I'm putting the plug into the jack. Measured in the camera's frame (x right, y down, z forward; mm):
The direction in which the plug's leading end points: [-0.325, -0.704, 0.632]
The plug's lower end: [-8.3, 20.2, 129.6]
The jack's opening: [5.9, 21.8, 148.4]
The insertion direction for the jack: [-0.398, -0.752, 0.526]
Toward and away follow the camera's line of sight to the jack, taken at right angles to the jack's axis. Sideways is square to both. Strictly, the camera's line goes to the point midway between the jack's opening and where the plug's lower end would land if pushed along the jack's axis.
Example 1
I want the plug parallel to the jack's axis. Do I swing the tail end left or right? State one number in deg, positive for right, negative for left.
+3
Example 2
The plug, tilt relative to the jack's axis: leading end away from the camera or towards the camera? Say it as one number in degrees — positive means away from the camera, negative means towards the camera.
+7
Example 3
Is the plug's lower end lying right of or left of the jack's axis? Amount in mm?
left, 13.5 mm
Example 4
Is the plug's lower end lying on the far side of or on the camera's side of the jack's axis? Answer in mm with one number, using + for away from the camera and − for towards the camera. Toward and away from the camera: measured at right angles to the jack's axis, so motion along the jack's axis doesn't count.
-19.1
